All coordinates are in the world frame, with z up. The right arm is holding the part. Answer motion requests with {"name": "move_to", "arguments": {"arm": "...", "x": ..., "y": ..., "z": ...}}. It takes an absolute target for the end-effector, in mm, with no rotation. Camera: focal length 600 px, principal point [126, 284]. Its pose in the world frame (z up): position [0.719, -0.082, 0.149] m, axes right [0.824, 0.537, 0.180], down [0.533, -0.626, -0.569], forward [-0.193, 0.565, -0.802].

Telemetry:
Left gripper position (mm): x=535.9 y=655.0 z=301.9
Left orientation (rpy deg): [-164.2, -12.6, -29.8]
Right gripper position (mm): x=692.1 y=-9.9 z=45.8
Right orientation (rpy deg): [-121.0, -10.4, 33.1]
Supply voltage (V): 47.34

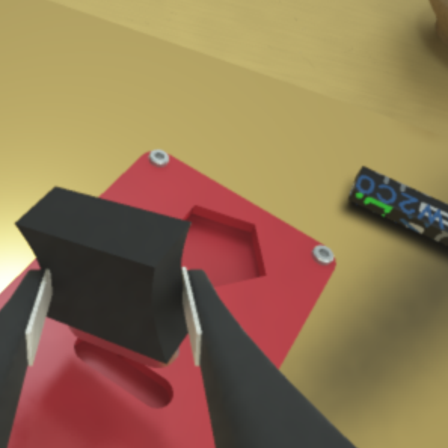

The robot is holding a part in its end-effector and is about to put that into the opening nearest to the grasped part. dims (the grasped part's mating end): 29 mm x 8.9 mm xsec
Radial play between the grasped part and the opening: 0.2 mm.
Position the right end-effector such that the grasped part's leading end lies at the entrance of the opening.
{"name": "move_to", "arguments": {"arm": "right", "x": 693.9, "y": -6.7, "z": 27.9}}
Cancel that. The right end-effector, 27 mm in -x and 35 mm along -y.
{"name": "move_to", "arguments": {"arm": "right", "x": 665.1, "y": -44.9, "z": 45.8}}
